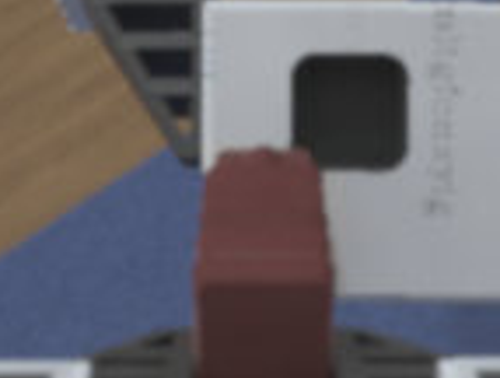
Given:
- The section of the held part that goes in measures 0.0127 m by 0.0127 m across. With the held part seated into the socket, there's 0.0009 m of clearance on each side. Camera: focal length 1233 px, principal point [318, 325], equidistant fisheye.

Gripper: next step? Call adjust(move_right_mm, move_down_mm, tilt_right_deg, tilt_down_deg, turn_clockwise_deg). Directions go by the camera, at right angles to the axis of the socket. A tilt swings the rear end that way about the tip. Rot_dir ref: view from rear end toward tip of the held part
adjust(11.4, -10.5, -2, -15, 0)
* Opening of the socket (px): [349, 112]
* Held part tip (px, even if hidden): [263, 192]
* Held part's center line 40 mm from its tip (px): [264, 330]
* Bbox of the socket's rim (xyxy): [294, 57, 404, 167]
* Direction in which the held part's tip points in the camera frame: [-0.04, -0.45, 0.89]
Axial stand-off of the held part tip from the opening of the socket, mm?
Can't tell exactly when looking along the axis: about 0 to 17 mm. A side view would settle it.
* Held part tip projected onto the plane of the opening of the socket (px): [263, 191]
